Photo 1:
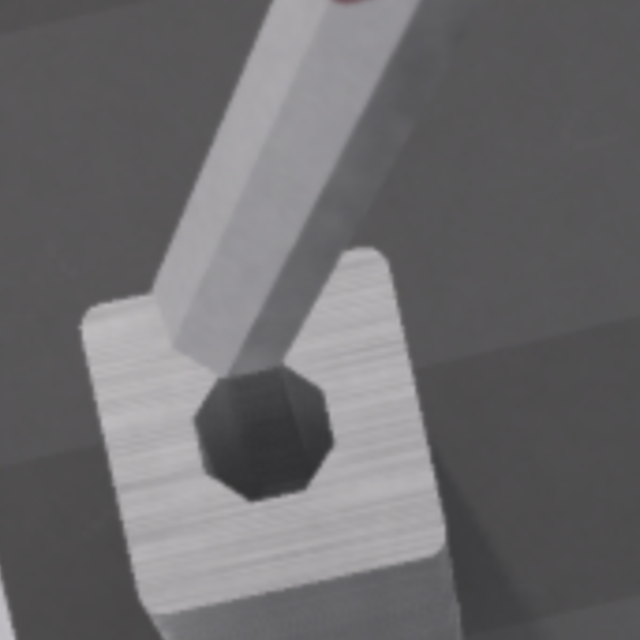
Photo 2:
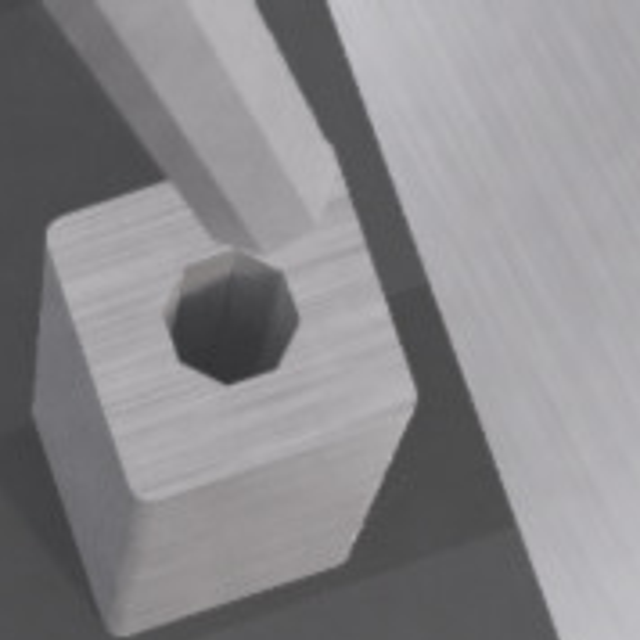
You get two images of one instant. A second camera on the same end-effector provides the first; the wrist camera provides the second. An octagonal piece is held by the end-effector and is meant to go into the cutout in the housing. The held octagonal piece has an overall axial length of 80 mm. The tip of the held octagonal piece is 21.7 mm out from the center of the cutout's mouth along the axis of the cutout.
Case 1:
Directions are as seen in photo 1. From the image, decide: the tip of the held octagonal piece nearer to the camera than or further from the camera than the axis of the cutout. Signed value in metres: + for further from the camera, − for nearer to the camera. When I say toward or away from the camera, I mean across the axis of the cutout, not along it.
0.0004

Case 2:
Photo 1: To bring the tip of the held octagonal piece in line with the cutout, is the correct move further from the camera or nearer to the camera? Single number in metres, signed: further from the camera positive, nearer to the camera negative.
-0.0004

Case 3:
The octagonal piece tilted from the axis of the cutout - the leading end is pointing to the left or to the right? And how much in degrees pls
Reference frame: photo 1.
17° left

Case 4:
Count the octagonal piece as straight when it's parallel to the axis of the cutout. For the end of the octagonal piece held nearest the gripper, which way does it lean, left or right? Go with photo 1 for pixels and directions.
right
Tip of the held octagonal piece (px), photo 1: (228, 305)
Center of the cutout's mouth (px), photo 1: (263, 431)
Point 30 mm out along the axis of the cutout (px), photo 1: (205, 263)
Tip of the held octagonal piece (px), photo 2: (264, 181)
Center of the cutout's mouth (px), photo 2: (231, 317)
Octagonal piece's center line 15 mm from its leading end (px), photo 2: (210, 94)
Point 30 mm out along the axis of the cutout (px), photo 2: (284, 104)
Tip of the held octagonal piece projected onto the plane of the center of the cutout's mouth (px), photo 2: (228, 326)
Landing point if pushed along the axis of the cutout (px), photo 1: (268, 422)
